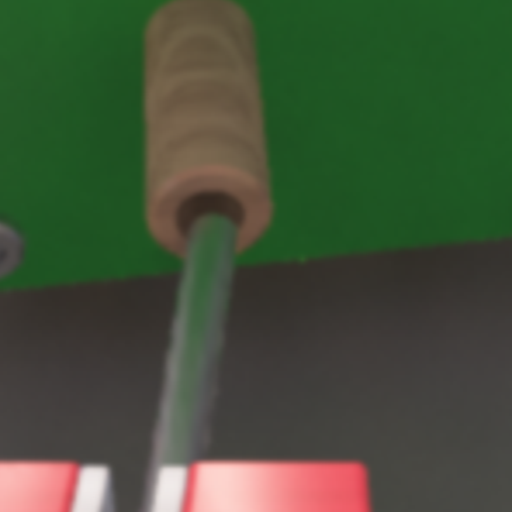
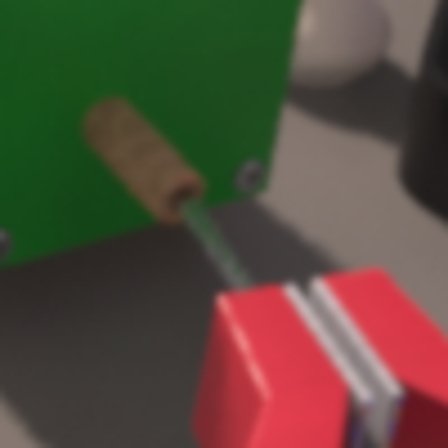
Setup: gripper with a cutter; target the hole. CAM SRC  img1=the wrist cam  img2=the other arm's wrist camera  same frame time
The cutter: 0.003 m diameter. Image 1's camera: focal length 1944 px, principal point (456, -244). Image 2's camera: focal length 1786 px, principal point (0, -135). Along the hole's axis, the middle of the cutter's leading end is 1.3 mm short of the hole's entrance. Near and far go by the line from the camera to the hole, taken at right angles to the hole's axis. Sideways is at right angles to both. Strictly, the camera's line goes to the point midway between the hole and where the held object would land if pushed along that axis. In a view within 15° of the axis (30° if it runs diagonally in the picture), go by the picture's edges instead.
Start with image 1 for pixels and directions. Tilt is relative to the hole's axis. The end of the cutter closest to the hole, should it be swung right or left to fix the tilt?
It should be swung left.
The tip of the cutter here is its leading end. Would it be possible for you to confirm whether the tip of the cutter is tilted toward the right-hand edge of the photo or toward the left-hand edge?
It is tilted toward the right-hand edge.
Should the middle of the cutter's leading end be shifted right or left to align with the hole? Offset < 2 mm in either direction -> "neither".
neither
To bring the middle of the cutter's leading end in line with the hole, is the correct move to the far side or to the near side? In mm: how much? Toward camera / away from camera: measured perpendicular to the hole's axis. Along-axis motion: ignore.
Far side, 0.1 mm
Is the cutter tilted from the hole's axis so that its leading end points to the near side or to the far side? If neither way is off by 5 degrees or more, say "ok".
ok
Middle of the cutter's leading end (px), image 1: (214, 230)
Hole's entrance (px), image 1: (210, 217)
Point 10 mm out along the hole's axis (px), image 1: (216, 330)
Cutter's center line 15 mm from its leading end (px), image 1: (184, 415)
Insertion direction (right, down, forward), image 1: [-0.15, -0.46, 0.88]
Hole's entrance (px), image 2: (181, 200)
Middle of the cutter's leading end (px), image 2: (188, 205)
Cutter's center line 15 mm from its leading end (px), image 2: (238, 280)
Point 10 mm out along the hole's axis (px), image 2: (223, 246)
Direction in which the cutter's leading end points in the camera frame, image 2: [-0.33, -0.47, 0.82]
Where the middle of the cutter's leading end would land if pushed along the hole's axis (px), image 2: (182, 199)
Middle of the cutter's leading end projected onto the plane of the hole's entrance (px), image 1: (213, 216)
